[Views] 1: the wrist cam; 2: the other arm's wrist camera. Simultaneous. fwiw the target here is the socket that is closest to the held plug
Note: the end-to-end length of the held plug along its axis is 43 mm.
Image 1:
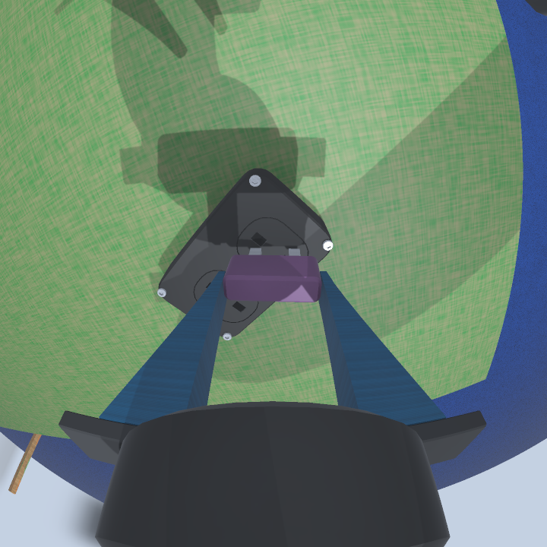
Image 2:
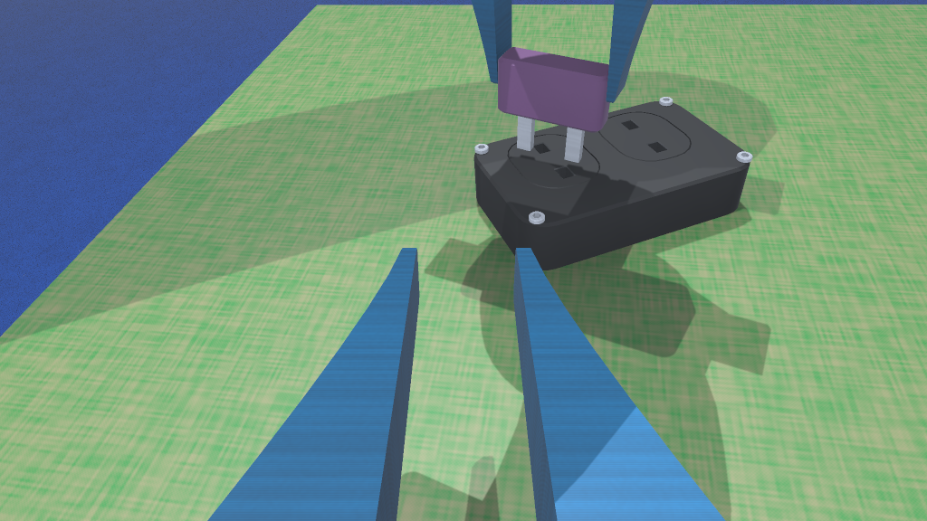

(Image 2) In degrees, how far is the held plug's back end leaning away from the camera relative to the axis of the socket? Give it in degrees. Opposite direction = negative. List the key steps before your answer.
Tip at (548, 153)
30 mm back along its center line: (553, 90)
If it were straight, that would be at (550, 89)
The difference has a component of 1.0 px toward the camera
At about 1.14 px/mm, that's 1.0 / 1.14 = 0.9 mm
Its back end leans asin(0.9 / 30) = 2° that way, so its tip points away from the camera
So: -2

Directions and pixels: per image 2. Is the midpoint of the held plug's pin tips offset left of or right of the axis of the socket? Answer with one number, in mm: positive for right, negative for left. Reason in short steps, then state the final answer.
Tip at (548, 153), socket at (552, 159)
Gap along the axis ≈ 3.6 mm
Pushed straight in, it lands at (548, 161)
Its miss has a component of 4.2 px left
Scale that way ≈ 2.3 px/mm
Offset = 4.2 / 2.3 = 1.8 mm
So: -1.8

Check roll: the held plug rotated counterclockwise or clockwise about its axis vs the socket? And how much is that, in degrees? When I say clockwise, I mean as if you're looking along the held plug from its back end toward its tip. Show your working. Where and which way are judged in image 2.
Across its tip, its midline runs from (518, 146) to (579, 161)
Matched to the socket, that would run from (534, 137) to (564, 171)
So it's rolled about 42° counterclockwise
So: counterclockwise, 42°

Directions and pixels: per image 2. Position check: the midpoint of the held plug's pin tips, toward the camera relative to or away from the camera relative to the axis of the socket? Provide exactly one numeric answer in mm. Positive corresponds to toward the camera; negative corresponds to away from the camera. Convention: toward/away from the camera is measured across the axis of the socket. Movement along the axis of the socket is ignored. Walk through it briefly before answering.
Image 2: tip at (548, 153), socket at (552, 159)
Image 1: tip at (275, 251), socket at (272, 251)
Let g be the gap along the axis, d the offset away from image 2's camera, and s the offset to the right in image 2
s ≈ -1.8 mm
In image 2 it looks 2.4 mm out along the axis: 0.85 g + 0.53 d = 2.4
In image 1 it looks 0.0 mm out along the axis: 0.44 g + 0.85 d + 0.3 s = 0.0
Solving: g = 3.6 mm, d = -1.2 mm
So: 1.2

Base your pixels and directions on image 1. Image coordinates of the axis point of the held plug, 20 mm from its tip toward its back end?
(273, 267)

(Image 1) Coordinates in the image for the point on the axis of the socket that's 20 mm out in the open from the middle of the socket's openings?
(272, 267)

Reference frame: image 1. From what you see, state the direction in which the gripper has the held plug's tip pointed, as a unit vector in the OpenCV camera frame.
[0.04, -0.50, 0.86]

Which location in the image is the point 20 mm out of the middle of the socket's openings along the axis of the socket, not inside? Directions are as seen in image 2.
(554, 118)

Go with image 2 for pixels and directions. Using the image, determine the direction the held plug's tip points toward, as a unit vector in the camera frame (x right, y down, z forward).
[0.03, 0.73, 0.69]

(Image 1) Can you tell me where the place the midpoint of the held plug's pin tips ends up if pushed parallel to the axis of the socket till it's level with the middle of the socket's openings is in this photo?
(275, 248)

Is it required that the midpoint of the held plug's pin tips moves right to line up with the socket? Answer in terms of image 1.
no

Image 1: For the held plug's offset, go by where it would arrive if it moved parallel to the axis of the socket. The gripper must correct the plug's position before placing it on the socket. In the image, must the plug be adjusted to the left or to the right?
To the left
